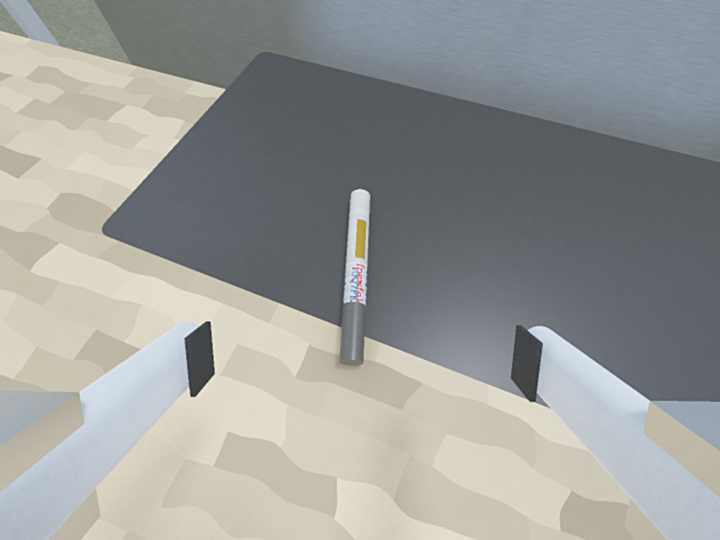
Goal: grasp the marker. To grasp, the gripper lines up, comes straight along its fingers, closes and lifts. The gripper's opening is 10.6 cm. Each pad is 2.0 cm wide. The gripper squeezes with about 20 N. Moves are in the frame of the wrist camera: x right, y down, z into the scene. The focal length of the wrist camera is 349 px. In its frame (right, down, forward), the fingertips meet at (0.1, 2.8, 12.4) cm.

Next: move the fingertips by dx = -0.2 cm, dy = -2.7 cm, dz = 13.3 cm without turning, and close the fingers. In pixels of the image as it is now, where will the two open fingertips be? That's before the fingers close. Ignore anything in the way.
(286, 270) and (430, 271)

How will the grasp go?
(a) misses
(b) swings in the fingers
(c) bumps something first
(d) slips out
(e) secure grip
e

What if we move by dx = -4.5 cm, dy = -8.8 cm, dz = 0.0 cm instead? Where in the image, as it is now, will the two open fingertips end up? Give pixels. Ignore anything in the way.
(87, 100) and (385, 102)

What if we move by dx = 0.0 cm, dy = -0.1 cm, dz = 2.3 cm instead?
(236, 332) and (488, 335)
